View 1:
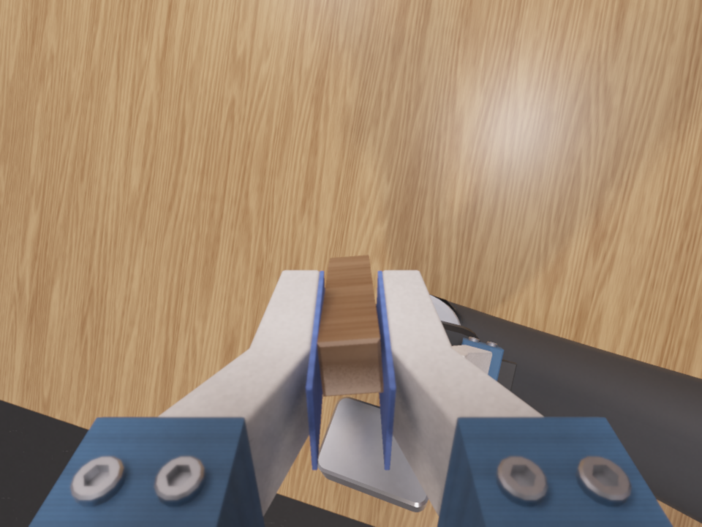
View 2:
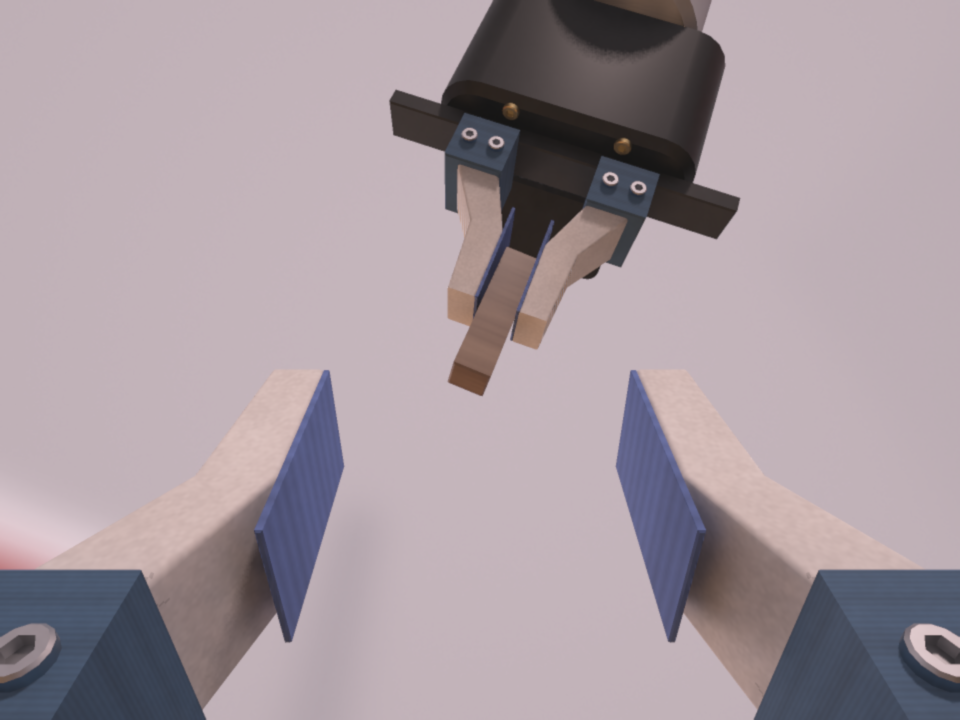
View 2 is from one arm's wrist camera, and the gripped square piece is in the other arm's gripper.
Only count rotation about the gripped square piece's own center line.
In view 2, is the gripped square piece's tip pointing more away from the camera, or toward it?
toward
